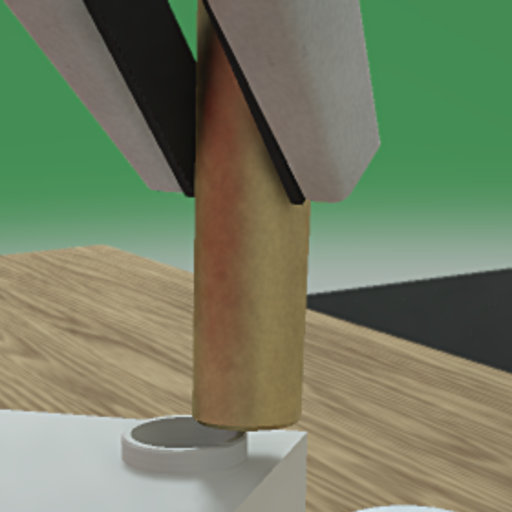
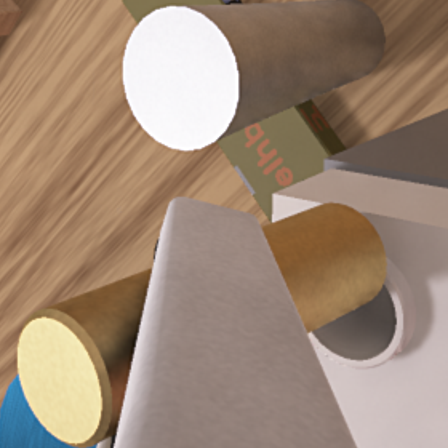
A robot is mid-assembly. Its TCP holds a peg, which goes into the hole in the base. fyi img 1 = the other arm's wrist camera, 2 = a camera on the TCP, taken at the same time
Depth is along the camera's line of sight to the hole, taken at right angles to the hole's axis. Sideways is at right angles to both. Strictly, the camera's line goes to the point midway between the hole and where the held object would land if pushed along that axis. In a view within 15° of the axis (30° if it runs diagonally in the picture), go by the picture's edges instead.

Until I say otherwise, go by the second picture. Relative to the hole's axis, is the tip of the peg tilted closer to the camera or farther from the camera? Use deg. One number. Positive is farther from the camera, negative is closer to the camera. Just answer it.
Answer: -4

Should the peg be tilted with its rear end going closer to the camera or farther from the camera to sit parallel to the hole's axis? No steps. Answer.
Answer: Closer

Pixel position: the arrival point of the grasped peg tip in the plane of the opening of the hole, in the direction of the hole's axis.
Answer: (349,249)

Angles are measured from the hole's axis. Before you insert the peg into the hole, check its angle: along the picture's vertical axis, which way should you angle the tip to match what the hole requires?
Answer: Up

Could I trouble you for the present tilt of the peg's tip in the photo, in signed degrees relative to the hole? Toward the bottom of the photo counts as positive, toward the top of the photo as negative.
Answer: +4°

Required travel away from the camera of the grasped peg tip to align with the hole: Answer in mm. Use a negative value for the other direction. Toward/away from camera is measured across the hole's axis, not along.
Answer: +6.5

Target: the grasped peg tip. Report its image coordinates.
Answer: (342,253)

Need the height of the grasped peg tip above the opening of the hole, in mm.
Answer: 2.3 mm

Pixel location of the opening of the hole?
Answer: (347,309)

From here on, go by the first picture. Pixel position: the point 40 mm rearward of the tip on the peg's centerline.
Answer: (254,127)

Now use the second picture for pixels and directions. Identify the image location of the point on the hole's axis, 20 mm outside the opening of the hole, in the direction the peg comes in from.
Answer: (279,354)

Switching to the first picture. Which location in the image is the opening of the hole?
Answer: (184,431)

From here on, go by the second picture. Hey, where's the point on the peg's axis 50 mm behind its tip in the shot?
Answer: (101,361)

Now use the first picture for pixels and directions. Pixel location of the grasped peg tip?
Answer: (246,421)

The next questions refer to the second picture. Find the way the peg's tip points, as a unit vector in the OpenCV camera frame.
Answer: [0.71, -0.16, 0.68]

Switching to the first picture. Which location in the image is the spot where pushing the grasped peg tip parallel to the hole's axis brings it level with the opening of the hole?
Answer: (246,436)

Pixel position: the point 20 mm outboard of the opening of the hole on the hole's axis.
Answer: (180,297)
